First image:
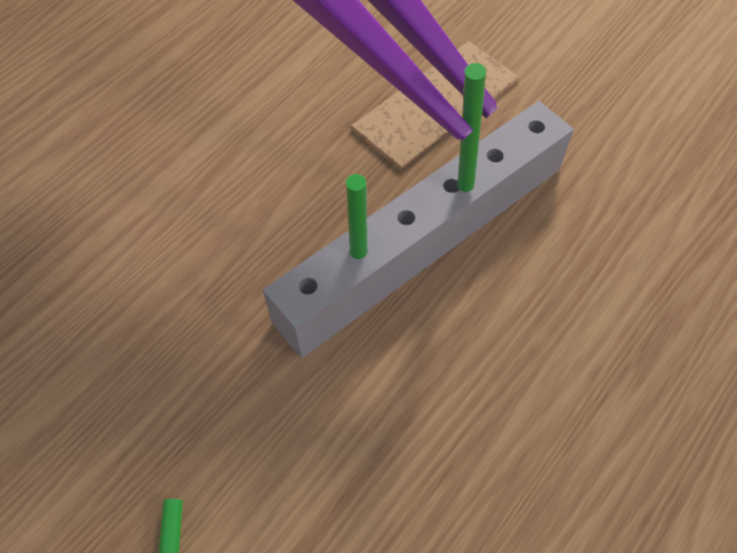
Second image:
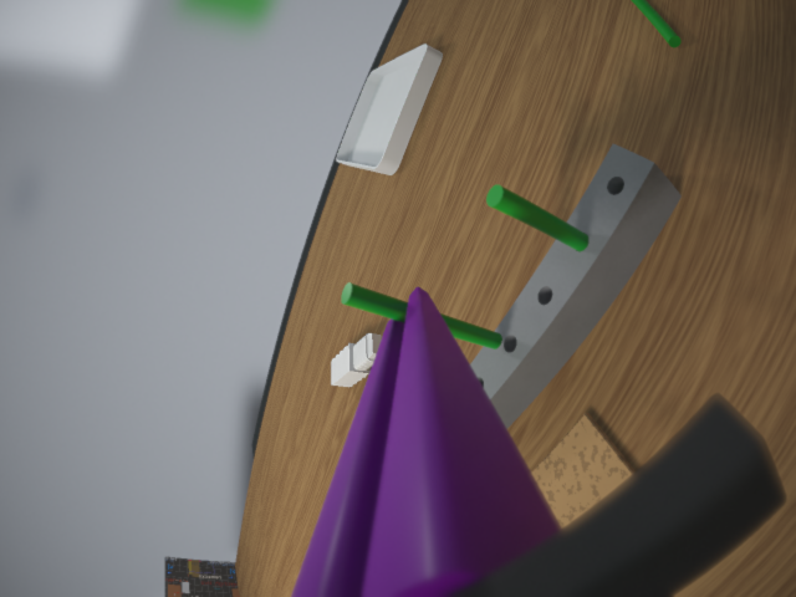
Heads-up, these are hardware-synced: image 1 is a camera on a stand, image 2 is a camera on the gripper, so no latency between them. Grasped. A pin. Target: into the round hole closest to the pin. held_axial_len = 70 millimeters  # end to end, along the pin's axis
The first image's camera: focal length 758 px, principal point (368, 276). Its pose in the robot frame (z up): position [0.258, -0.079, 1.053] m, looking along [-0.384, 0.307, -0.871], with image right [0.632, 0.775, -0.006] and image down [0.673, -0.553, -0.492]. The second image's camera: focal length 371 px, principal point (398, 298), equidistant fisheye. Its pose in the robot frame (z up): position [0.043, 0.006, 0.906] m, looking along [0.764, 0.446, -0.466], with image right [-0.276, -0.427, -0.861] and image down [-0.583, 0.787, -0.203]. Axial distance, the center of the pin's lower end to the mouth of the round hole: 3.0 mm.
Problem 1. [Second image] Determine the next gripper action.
Tilt the pin's rear end 5° down in the image and 2° away from the camera, pivoting on its tip. Shift the pin 6 mm towards the camera. Then guide it straight in.
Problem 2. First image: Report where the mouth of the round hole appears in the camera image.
(451, 185)
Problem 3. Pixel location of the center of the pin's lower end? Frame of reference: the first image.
(465, 184)
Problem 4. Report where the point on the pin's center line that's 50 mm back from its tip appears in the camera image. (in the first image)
(472, 108)
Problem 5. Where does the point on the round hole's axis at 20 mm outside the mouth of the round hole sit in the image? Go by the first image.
(456, 155)
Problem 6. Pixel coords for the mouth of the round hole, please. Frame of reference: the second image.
(510, 343)
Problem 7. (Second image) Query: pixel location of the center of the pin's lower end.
(495, 340)
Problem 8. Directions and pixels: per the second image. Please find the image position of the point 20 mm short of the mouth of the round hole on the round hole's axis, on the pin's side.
(474, 337)
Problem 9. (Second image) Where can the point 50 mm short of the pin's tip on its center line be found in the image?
(397, 309)
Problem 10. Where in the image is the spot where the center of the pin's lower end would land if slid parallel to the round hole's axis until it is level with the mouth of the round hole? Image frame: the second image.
(500, 341)
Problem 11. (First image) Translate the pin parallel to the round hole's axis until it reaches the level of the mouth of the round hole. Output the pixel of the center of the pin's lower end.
(465, 189)
